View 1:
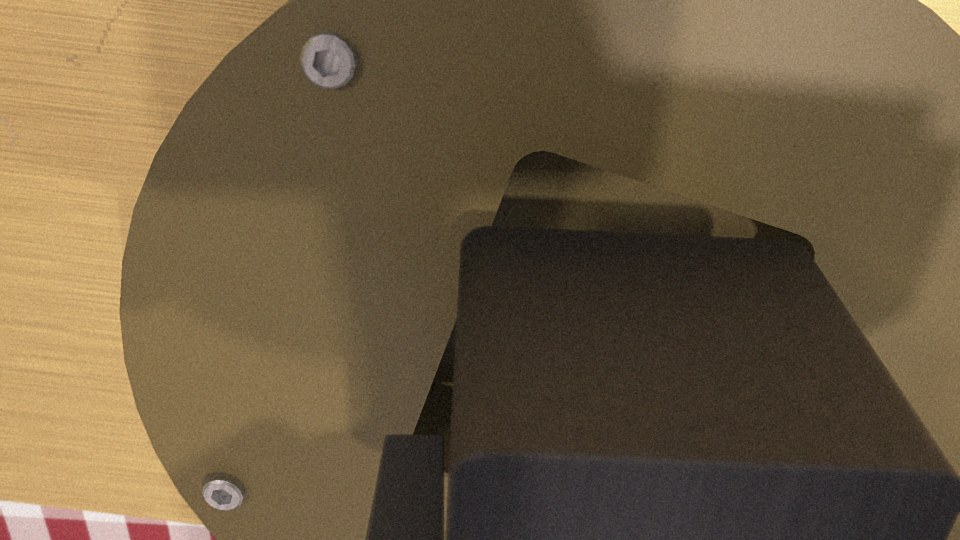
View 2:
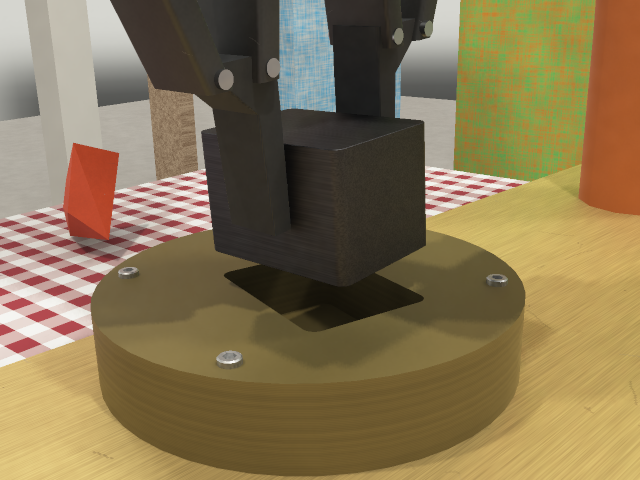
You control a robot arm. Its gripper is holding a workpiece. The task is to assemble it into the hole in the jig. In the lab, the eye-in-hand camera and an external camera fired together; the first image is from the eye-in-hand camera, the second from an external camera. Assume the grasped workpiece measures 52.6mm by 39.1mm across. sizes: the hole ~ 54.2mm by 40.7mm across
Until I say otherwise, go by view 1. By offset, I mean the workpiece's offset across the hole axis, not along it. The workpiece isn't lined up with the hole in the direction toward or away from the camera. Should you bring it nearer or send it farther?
Farther

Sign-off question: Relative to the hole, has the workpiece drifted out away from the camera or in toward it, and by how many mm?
In toward the camera, 1 mm

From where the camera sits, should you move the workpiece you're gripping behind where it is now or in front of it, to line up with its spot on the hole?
Behind

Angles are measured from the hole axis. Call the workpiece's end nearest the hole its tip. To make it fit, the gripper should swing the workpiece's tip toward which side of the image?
Right

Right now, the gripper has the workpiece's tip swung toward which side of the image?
Left

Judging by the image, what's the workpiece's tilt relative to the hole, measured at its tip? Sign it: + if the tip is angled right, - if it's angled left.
-3°

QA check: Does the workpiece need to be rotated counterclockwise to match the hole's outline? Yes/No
No

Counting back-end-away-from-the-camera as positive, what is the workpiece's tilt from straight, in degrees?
2 degrees

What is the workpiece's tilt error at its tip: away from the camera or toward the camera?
The tip is off by 2° toward the camera.

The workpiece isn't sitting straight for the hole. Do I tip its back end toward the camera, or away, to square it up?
Toward

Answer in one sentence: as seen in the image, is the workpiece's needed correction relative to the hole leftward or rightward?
Its needed correction is leftward.

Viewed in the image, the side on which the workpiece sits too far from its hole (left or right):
Right

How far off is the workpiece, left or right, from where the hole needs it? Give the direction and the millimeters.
1 mm right
